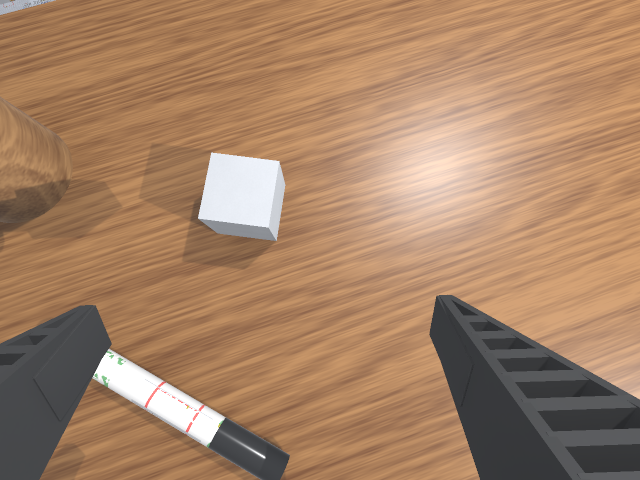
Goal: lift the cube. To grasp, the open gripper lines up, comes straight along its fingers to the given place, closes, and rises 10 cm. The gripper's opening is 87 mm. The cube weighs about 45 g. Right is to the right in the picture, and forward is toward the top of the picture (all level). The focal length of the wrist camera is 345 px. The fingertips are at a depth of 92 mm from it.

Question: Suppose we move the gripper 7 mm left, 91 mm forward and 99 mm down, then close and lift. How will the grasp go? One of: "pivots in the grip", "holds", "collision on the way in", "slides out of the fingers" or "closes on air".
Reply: holds

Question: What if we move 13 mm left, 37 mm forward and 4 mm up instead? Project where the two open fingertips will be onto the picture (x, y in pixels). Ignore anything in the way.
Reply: [65, 186] and [383, 178]

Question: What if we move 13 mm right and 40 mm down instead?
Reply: [202, 319] and [431, 312]

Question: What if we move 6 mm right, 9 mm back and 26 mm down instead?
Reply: [166, 348] and [426, 340]
